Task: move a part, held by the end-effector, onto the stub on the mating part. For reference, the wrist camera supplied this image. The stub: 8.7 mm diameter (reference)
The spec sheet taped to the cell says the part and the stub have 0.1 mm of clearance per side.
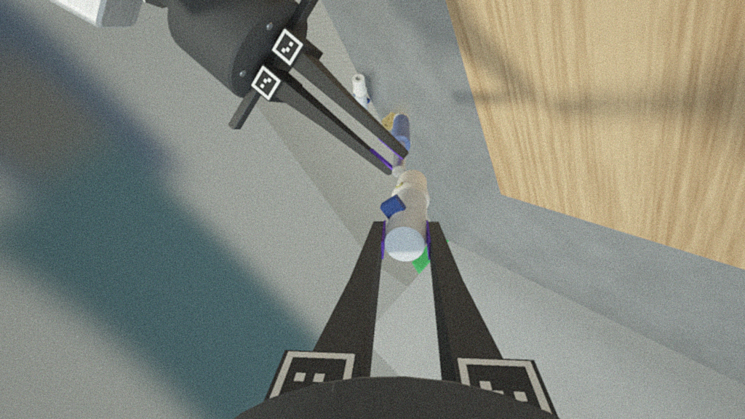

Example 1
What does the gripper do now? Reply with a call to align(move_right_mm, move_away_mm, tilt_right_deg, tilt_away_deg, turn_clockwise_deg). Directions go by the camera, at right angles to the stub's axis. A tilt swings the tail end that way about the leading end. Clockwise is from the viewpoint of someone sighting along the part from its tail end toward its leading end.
align(-8.6, -6.2, 4, 1, 0)
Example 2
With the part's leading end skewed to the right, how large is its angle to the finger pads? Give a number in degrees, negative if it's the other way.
4
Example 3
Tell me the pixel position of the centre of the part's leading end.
(412, 183)
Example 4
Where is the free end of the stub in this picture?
(398, 172)
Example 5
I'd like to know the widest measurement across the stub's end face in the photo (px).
11
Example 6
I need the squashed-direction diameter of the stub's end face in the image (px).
11
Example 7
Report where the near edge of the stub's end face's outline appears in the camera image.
(398, 167)
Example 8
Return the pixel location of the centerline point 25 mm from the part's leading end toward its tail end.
(410, 199)
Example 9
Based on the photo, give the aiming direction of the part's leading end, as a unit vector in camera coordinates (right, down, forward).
[0.14, -0.43, 0.89]
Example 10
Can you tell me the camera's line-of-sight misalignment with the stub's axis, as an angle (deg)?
21
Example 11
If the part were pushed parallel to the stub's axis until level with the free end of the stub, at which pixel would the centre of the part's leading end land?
(412, 181)
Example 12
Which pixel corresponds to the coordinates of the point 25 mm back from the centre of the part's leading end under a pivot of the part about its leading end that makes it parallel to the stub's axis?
(413, 199)
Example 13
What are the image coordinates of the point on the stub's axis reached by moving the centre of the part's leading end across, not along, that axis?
(398, 174)
